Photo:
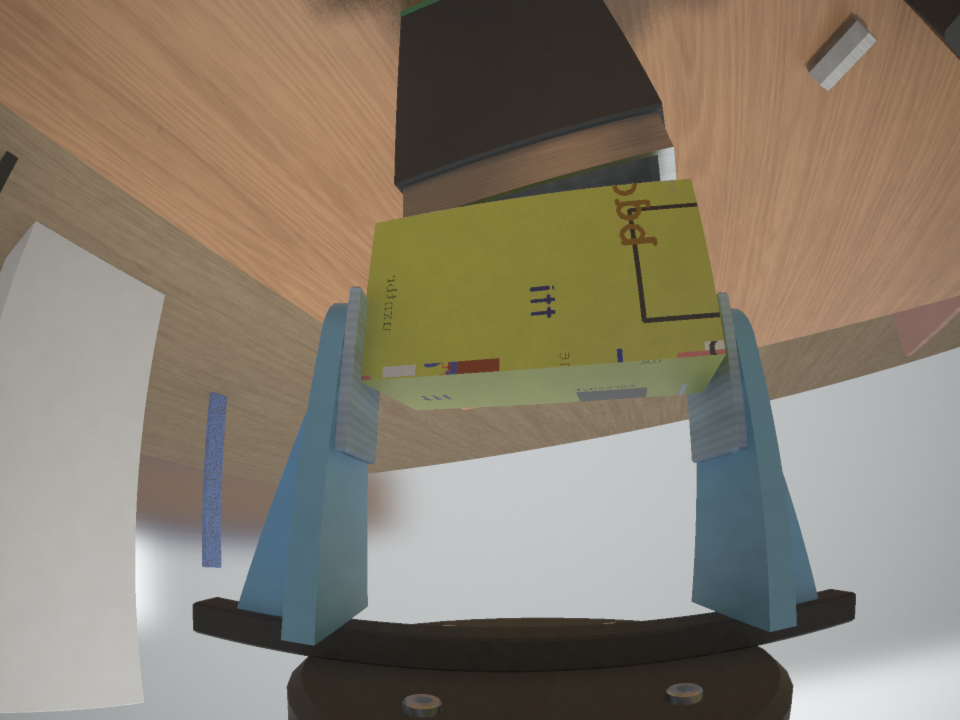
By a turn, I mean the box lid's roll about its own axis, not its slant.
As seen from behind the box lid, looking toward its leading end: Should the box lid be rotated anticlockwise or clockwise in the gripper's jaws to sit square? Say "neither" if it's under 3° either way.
clockwise
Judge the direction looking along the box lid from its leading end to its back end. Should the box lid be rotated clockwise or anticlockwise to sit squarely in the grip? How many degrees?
16° anticlockwise
